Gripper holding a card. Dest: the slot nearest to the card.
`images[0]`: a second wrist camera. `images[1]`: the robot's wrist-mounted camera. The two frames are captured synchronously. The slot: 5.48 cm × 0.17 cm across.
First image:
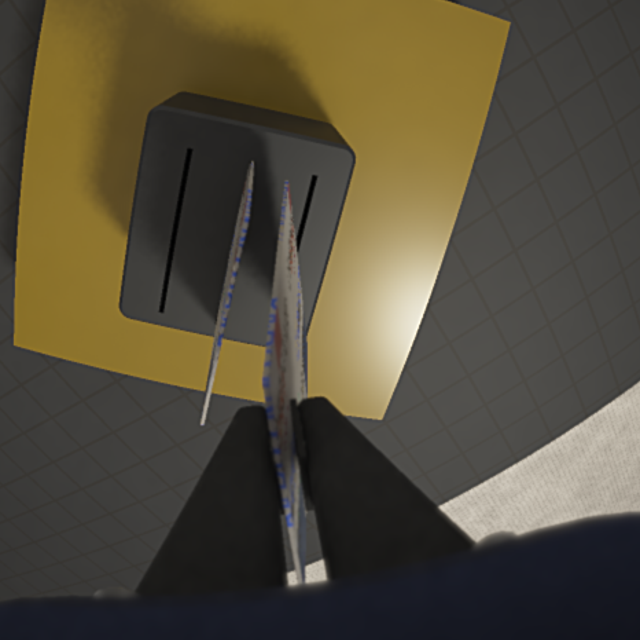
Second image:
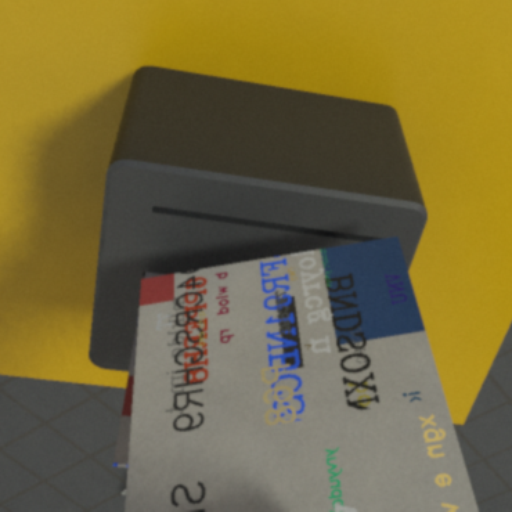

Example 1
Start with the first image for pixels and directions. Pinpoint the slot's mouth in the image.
[293, 260]
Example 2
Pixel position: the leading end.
[297, 270]
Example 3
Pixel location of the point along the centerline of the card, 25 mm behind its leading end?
[296, 315]
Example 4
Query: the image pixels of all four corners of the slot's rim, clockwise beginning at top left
[311, 176], [317, 177], [276, 334], [271, 333]
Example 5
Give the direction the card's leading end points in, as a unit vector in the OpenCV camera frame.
[0.06, -0.34, 0.94]
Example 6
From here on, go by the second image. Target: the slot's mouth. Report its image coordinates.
[277, 226]
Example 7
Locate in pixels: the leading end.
[269, 258]
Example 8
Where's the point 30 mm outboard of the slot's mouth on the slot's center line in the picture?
[280, 321]
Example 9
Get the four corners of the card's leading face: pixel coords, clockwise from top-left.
[148, 277], [391, 236], [391, 239], [149, 280]
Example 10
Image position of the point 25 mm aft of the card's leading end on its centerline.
[279, 350]
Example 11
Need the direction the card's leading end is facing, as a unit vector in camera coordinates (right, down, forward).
[-0.10, -0.61, 0.79]
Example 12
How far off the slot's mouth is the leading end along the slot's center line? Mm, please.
11.8 mm
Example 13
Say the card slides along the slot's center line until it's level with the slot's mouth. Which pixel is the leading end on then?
[268, 224]
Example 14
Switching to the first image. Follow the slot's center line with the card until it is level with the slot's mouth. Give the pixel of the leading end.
[295, 254]
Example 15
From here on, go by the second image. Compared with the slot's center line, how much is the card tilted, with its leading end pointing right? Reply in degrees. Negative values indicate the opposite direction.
-3.1
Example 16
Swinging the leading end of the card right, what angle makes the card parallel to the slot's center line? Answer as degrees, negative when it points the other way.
3.1
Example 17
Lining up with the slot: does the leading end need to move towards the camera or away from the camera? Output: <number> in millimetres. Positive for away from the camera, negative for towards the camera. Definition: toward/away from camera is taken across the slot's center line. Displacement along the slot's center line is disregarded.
0.6
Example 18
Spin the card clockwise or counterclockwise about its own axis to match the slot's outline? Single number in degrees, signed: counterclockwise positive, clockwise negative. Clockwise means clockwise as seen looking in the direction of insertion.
-19.8
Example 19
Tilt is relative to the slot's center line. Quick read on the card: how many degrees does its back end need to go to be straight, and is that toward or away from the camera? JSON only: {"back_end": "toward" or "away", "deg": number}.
{"back_end": "toward", "deg": 3.9}
